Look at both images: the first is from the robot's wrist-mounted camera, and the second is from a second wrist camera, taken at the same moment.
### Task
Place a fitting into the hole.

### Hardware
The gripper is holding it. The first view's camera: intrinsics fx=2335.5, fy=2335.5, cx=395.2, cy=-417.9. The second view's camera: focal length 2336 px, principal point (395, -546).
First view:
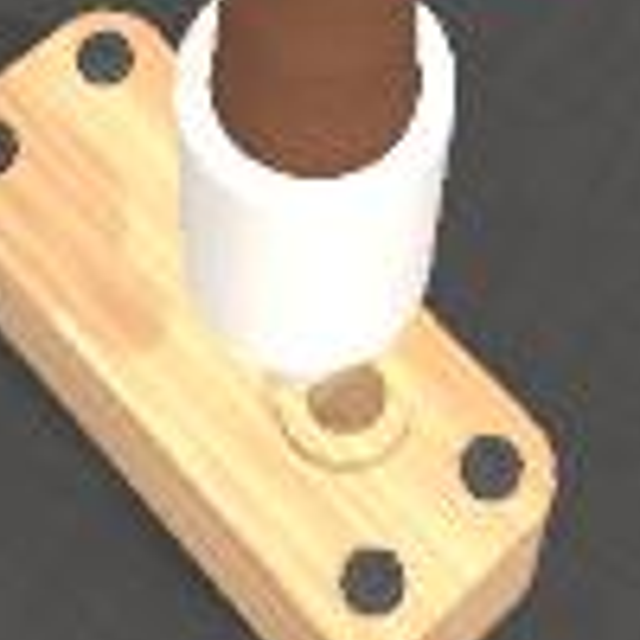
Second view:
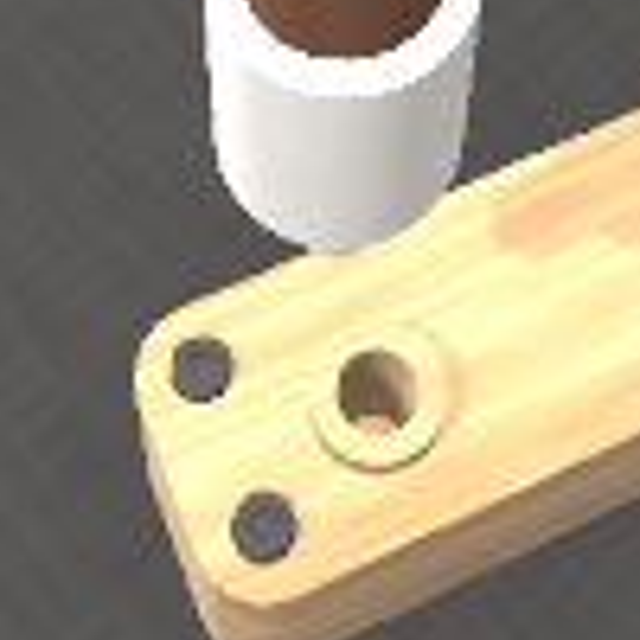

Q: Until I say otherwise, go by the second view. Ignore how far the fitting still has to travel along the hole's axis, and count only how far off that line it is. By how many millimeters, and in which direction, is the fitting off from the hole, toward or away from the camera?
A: 4.9 mm away from the camera
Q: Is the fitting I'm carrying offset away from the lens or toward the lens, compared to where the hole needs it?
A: It's offset away from the lens.
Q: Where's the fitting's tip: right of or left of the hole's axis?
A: left
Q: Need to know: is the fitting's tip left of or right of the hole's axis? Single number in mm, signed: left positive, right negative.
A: 4.0
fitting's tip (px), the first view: (301, 347)
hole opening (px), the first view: (346, 393)
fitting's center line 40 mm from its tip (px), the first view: (314, 93)
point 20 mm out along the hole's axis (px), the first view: (350, 296)
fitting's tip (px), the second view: (336, 218)
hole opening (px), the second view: (377, 391)
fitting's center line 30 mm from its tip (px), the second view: (341, 44)
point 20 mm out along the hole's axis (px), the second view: (385, 301)
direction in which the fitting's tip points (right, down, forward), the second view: [-0.03, 0.63, 0.78]
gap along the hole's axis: 22.8 mm
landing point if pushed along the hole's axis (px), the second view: (332, 326)
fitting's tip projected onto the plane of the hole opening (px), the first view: (300, 456)
